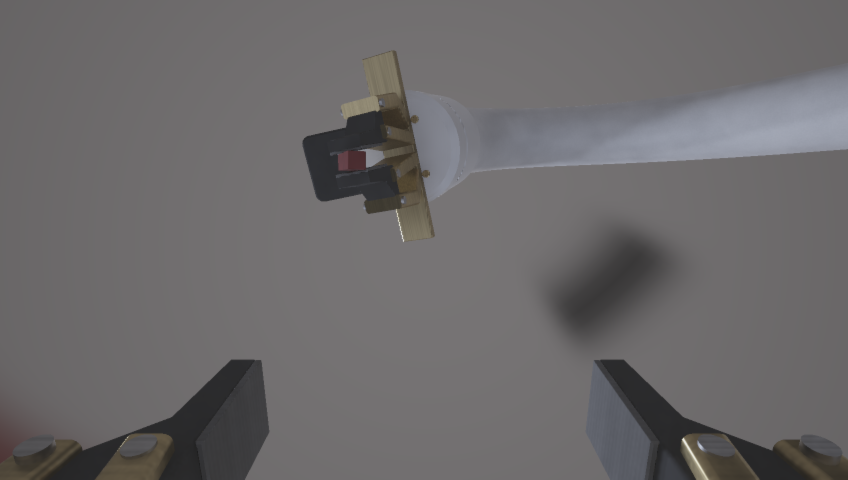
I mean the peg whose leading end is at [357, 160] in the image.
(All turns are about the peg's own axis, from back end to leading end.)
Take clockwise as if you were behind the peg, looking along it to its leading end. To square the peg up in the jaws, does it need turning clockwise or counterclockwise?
clockwise
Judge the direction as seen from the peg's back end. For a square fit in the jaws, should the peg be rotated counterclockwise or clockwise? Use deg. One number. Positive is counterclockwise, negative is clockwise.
-14
